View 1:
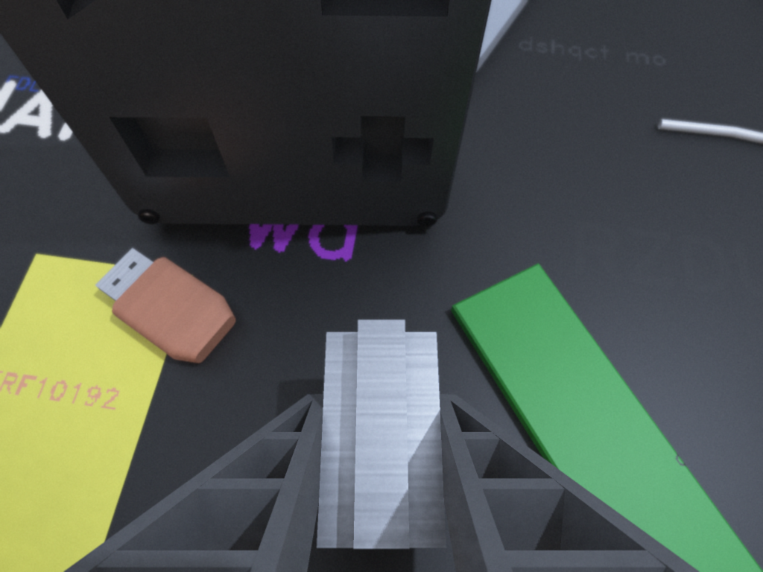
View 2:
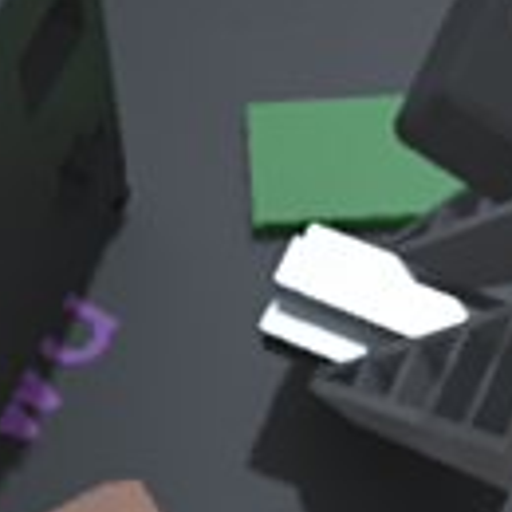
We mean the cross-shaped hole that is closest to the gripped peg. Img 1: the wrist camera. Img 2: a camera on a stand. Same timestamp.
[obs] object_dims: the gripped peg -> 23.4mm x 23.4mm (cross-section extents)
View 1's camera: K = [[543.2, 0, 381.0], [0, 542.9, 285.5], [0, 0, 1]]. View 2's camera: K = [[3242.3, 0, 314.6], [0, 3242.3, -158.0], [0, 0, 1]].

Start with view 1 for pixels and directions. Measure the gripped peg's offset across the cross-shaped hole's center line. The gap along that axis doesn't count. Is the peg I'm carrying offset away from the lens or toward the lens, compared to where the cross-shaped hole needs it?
It's offset away from the lens.
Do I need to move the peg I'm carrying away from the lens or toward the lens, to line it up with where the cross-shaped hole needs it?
I need to move it toward the lens.
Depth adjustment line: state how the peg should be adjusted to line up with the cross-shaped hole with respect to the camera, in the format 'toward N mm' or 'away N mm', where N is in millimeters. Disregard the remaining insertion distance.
toward 9 mm
